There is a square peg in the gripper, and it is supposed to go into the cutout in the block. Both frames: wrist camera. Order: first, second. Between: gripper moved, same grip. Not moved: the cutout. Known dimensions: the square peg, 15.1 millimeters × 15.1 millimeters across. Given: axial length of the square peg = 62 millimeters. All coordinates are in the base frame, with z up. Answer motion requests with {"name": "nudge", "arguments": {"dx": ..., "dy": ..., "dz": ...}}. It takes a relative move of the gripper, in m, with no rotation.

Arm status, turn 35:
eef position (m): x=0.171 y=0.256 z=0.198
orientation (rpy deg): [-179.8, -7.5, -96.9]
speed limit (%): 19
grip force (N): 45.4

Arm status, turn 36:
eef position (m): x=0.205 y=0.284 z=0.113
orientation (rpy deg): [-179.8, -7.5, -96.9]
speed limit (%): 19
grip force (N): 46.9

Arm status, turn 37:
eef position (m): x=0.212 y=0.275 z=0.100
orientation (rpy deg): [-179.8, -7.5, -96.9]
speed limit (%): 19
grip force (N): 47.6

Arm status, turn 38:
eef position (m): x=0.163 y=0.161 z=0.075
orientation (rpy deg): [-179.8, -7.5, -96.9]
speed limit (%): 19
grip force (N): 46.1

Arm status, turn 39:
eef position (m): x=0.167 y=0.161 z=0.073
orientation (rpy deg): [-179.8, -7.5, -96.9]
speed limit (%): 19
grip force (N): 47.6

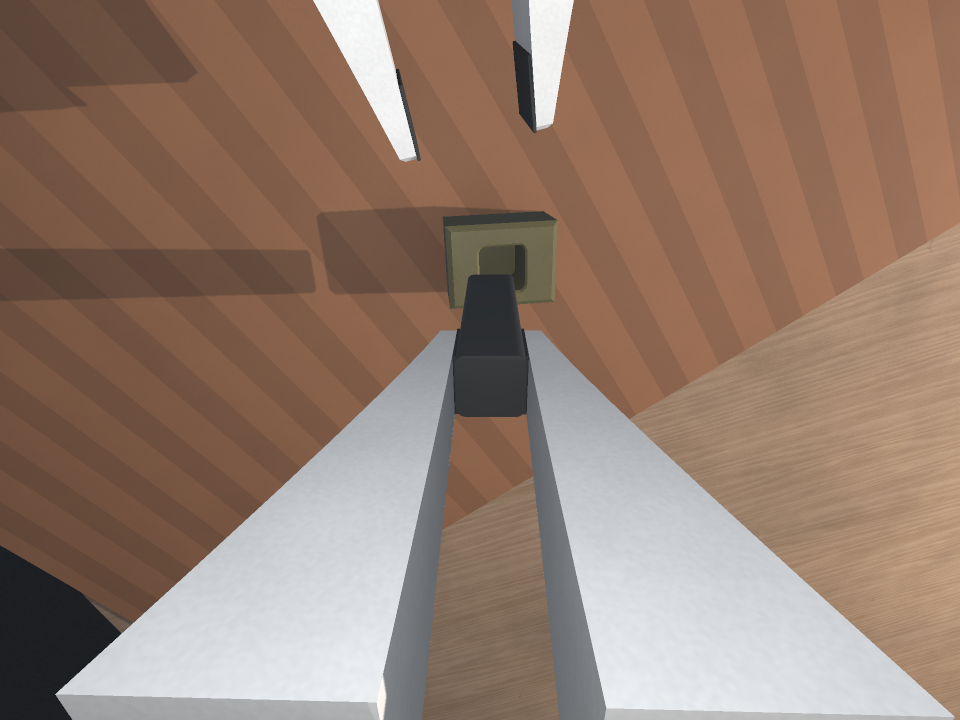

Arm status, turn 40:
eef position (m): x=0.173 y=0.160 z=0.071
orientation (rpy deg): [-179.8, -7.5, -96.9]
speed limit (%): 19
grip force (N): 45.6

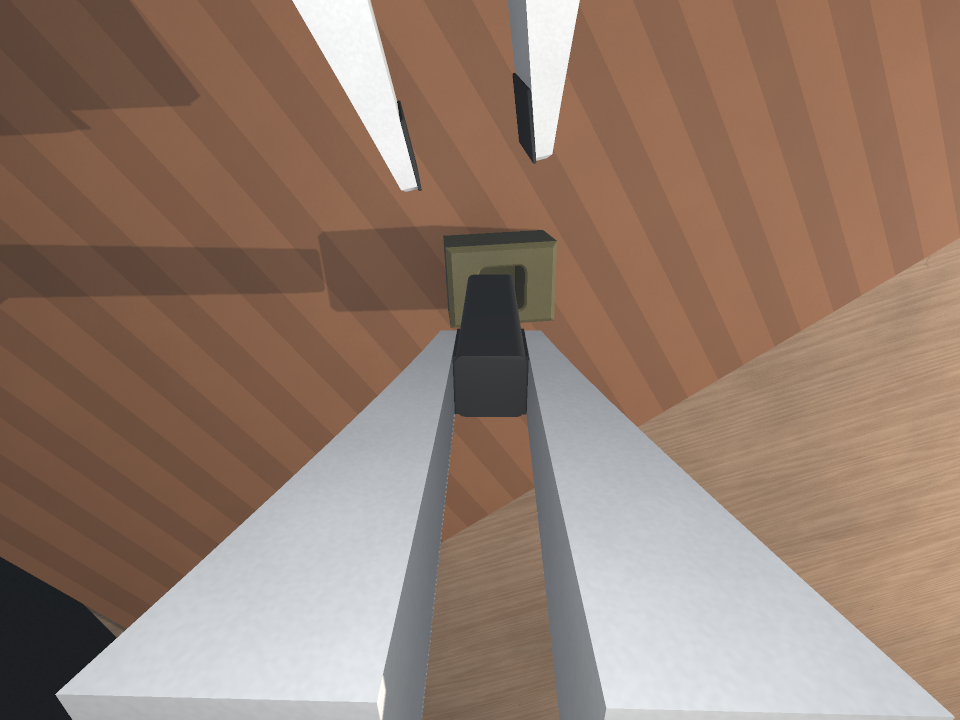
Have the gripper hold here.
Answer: {"name": "nudge", "arguments": {"dx": 0.000, "dy": 0.000, "dz": 0.000}}

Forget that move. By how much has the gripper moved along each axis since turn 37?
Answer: x=-0.039 y=-0.115 z=-0.029
